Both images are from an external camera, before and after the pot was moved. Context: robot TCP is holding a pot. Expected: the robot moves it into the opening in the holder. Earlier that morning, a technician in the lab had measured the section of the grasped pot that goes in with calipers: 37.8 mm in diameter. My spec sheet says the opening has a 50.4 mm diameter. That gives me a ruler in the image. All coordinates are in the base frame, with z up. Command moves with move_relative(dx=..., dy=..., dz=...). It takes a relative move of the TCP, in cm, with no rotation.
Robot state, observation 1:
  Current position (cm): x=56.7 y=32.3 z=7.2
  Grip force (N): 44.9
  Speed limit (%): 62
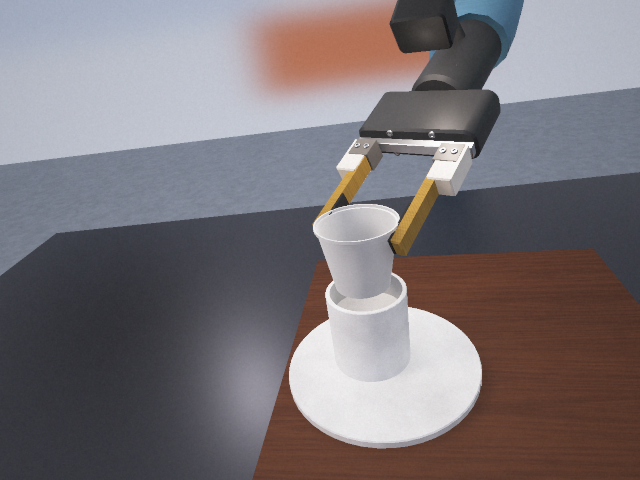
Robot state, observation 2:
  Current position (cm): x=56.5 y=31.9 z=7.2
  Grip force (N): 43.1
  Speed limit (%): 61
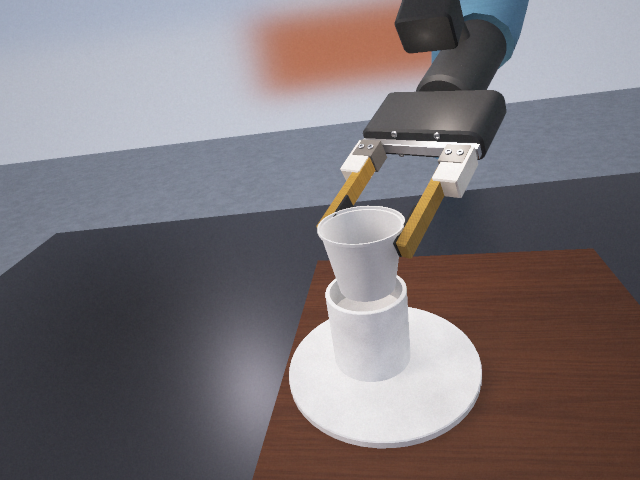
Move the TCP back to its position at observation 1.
move_relative(dx=0.2, dy=0.4, dz=0.0)
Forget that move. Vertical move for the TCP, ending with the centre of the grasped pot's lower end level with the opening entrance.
move_relative(dx=0.0, dy=0.0, dz=-0.5)
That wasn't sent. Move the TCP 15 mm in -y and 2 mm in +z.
move_relative(dx=0.0, dy=-1.5, dz=0.2)
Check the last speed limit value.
61%
